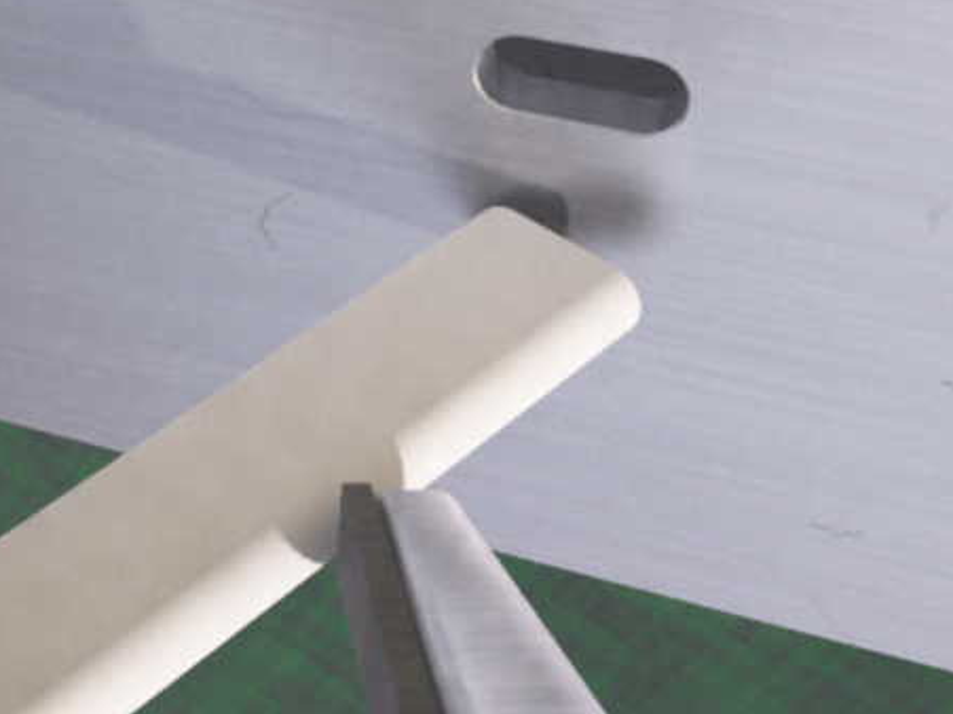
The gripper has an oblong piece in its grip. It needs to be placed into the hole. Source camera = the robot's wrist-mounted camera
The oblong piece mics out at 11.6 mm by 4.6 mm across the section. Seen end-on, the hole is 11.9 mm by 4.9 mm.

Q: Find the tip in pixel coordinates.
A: (557, 267)

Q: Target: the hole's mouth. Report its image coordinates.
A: (579, 86)

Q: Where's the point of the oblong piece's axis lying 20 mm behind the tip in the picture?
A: (323, 435)

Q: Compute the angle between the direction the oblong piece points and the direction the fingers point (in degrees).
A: 51.6

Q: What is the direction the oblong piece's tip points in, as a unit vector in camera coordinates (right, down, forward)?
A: [0.74, -0.44, 0.50]

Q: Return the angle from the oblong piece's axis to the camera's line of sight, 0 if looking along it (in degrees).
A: 49.1

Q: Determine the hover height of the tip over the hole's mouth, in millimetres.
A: 3

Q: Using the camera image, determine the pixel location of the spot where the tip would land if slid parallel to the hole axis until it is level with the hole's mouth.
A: (565, 242)

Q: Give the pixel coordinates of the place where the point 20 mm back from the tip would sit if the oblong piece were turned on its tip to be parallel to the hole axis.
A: (480, 488)

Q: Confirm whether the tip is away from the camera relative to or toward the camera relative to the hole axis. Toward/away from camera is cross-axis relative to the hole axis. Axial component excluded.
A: away

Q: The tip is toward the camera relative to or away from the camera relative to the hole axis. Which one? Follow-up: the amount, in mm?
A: 11 mm away

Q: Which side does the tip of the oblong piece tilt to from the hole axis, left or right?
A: right

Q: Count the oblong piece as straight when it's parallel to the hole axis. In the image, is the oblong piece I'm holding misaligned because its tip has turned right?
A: Yes

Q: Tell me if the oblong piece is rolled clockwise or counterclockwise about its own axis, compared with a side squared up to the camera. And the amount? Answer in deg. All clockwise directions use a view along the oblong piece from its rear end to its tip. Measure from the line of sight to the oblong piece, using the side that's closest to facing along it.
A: 33.8 deg counterclockwise

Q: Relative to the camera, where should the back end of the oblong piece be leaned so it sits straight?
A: Toward the camera

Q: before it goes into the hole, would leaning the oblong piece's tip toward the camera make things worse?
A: yes
